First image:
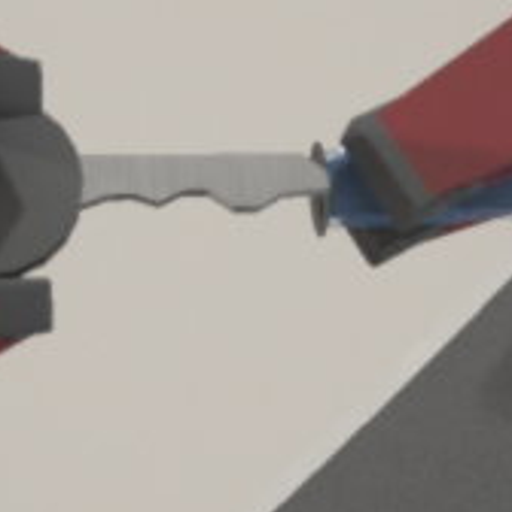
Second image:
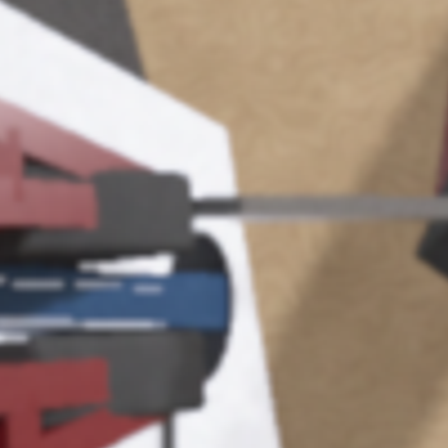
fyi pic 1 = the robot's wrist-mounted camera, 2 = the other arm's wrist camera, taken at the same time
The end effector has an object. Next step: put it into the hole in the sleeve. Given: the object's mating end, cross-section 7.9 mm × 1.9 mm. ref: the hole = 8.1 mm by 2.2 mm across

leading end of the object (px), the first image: (326, 182)
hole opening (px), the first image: (318, 189)
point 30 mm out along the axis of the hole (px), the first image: (106, 199)
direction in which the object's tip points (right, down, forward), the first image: [0.99, -0.01, 0.14]
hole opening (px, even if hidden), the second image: (197, 308)
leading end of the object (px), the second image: (191, 208)
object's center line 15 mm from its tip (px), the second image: (334, 209)
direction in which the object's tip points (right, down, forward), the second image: [-0.84, 0.03, -0.55]
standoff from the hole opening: 1.2 mm
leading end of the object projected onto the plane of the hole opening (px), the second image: (180, 207)
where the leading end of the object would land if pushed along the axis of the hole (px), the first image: (334, 182)
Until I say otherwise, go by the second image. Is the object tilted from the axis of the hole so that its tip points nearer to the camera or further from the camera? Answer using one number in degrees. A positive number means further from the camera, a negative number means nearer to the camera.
0.7
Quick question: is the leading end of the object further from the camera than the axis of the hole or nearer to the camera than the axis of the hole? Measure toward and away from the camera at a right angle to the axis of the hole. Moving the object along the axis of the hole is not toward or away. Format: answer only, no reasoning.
further
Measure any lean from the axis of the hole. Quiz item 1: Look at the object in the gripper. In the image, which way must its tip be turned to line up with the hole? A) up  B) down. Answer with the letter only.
A
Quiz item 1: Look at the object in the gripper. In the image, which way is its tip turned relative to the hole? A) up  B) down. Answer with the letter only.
B
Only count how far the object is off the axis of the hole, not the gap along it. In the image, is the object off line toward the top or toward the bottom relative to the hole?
Toward the top
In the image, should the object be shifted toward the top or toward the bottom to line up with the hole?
Toward the bottom
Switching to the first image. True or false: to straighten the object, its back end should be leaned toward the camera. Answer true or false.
false
